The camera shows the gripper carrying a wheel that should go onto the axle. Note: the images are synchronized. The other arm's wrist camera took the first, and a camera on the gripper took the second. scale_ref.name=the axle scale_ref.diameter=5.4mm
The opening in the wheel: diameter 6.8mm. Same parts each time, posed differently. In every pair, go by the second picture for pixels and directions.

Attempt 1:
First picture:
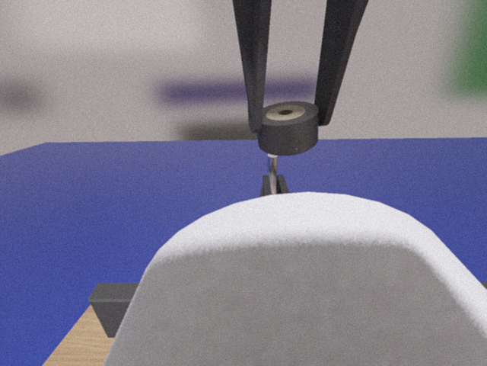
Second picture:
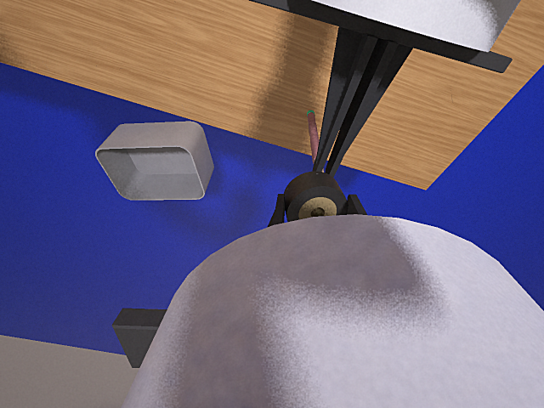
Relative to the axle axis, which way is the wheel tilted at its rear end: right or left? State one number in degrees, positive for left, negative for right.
-9

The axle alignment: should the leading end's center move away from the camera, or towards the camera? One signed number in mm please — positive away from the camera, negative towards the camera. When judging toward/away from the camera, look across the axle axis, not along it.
3.8

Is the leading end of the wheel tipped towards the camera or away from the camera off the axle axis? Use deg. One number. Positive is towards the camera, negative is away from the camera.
0

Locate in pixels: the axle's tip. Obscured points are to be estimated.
[322, 192]

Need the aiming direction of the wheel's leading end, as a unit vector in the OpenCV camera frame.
[-0.11, -0.56, 0.82]

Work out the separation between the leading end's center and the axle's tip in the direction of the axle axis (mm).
7.8

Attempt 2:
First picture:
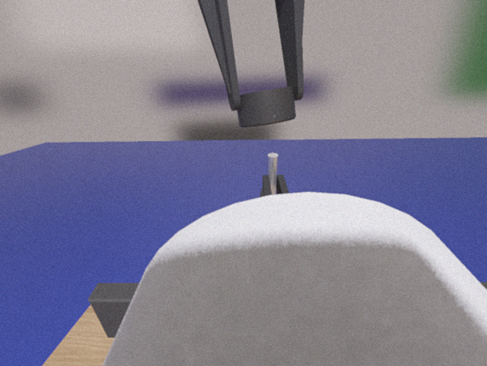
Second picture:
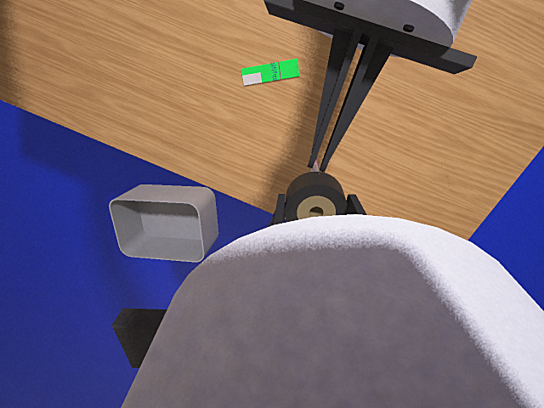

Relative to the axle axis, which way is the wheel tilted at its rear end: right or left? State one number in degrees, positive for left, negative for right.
-3

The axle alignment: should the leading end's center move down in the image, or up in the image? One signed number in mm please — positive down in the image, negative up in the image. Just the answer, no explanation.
-9.6

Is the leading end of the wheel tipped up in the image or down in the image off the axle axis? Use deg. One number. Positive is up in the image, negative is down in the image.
16

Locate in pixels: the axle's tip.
[315, 174]

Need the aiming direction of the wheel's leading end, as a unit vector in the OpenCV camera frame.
[0.06, -0.50, 0.86]

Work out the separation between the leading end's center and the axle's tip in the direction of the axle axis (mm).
14.3

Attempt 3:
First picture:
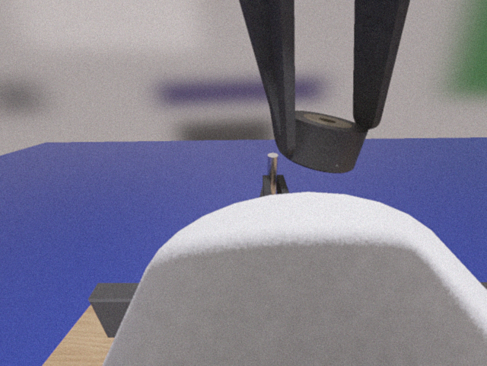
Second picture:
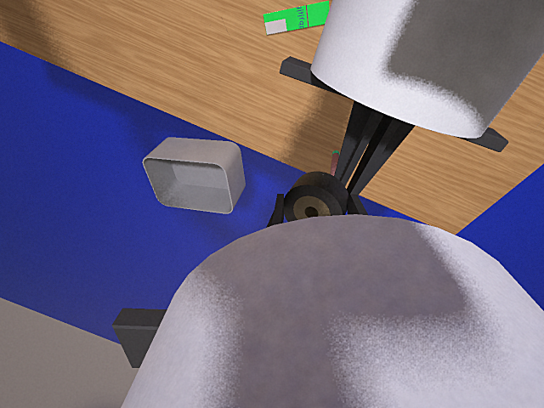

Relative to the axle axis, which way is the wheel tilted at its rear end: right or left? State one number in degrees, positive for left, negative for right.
12

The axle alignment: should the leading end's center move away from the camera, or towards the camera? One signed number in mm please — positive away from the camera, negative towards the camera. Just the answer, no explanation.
30.9

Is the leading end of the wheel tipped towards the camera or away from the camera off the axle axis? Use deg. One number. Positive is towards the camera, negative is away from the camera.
2

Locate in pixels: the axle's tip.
[328, 233]

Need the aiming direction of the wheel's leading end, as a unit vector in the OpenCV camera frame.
[0.40, -0.51, 0.76]

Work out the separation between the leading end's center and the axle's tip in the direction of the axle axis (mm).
11.8

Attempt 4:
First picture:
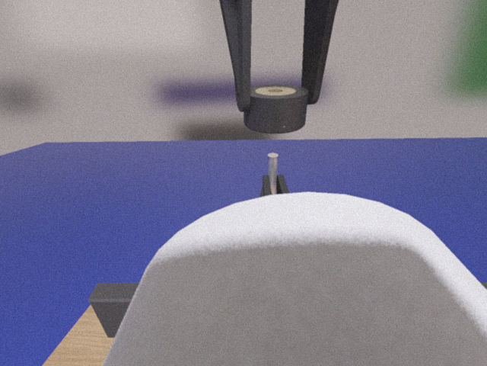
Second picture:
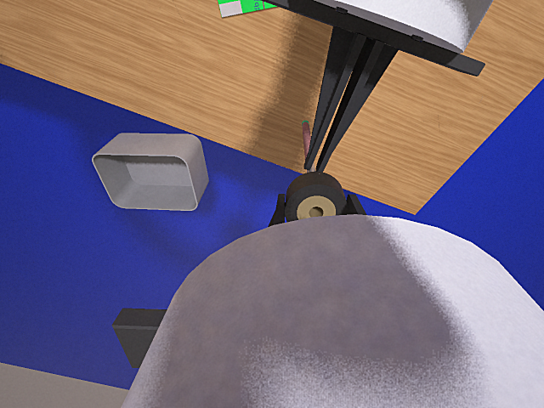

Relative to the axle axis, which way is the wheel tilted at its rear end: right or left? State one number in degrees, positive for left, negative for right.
0

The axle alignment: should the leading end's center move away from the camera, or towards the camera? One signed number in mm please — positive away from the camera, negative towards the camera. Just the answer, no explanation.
0.0

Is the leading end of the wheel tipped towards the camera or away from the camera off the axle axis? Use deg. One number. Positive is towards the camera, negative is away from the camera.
0

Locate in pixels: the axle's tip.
[312, 182]

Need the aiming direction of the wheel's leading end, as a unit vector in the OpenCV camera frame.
[0.06, -0.50, 0.86]

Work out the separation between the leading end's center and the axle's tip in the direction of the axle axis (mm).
16.9

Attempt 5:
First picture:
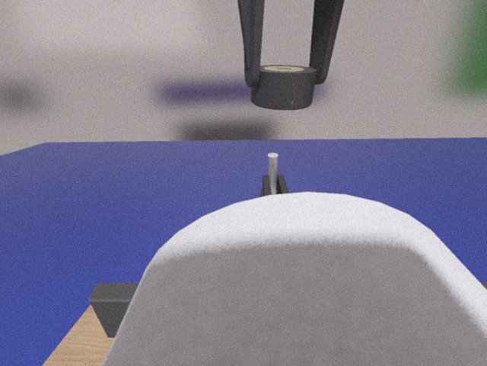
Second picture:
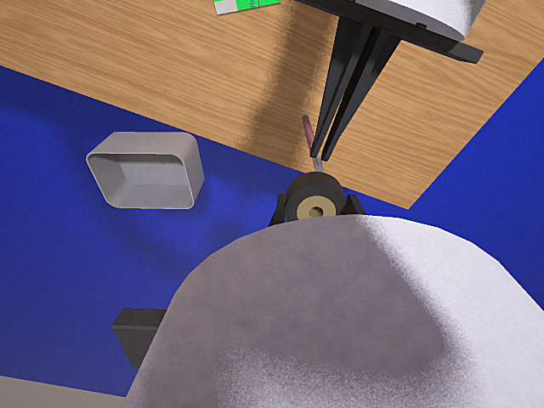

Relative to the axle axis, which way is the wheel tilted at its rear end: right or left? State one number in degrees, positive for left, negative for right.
2

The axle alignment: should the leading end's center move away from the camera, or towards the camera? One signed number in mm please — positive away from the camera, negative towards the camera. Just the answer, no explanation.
-3.1

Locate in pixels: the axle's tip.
[319, 169]

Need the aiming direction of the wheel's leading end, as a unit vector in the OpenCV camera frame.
[0.06, -0.50, 0.86]

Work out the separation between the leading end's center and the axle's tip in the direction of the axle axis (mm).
25.2
